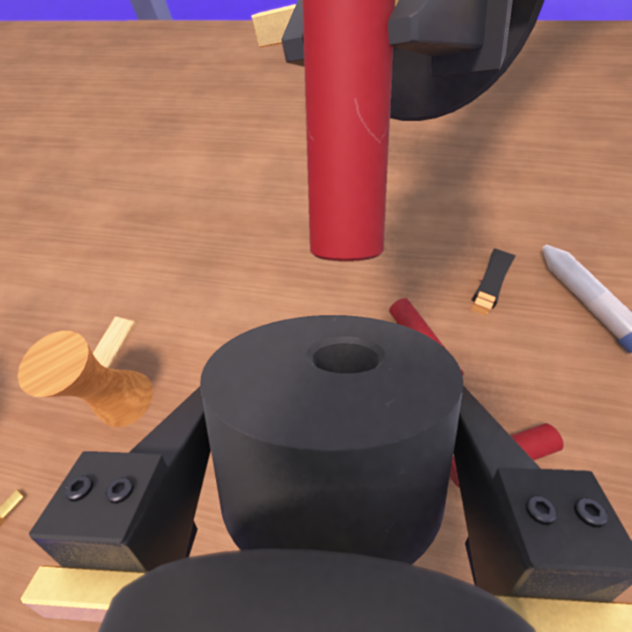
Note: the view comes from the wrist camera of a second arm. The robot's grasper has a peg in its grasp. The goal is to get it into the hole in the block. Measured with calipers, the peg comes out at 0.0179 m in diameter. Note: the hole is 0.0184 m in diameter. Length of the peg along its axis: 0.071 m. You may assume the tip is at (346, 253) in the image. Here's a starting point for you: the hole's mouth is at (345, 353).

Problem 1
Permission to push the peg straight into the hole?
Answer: Yes. It's lined up and straight, so push it straight in.
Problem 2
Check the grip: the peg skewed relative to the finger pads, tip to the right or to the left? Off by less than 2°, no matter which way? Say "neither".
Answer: neither
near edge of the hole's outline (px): (345, 370)
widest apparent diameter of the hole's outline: 68 px
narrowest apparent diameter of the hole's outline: 32 px
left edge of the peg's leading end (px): (314, 253)
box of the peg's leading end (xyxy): [313, 247, 379, 261]
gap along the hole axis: 27.3 mm
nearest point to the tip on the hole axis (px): (346, 253)
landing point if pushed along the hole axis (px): (345, 353)
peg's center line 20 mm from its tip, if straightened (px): (347, 165)
